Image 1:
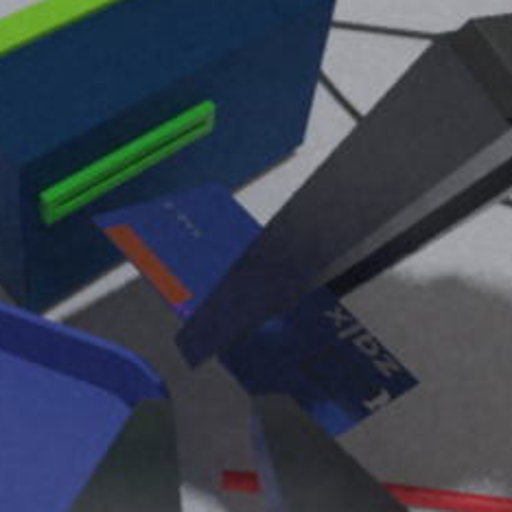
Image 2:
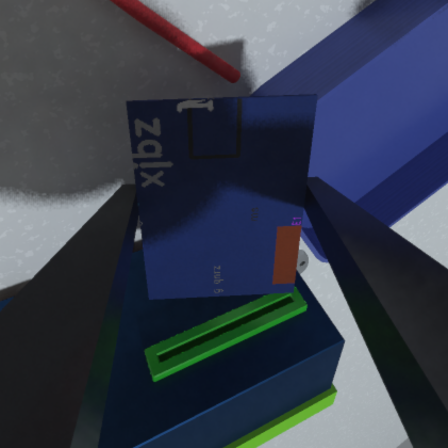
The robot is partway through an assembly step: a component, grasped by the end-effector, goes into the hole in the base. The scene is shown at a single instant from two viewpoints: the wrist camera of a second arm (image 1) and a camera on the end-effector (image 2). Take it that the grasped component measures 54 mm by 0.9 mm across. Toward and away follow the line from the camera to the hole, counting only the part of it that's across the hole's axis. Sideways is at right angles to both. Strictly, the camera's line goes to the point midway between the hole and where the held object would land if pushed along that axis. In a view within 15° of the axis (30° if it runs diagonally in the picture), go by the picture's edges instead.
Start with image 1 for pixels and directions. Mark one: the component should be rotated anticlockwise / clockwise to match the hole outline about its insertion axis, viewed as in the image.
anticlockwise

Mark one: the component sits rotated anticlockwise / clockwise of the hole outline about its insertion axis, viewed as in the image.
clockwise

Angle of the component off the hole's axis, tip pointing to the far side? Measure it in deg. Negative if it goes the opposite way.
-3

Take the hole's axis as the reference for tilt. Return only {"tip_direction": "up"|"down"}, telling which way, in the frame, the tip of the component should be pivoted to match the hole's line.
{"tip_direction": "down"}

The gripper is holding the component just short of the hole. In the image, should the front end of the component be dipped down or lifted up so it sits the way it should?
down

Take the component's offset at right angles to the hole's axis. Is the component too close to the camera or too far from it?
Too far

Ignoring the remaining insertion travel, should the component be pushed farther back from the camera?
No.

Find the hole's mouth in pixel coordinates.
(135, 163)

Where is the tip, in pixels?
(158, 199)

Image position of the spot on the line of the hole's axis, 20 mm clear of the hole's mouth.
(180, 203)

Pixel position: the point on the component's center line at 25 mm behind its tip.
(213, 256)

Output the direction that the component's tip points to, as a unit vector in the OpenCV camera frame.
[-0.63, -0.64, 0.43]

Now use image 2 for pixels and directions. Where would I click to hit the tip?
(221, 295)

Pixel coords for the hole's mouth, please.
(229, 326)

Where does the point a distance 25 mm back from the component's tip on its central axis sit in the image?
(221, 248)

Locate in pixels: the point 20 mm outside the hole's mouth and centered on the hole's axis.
(230, 295)

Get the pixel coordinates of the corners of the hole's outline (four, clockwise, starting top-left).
(157, 354), (290, 294), (293, 300), (160, 361)

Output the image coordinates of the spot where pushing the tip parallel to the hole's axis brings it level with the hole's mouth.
(221, 311)

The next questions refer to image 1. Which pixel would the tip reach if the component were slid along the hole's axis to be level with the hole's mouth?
(135, 177)
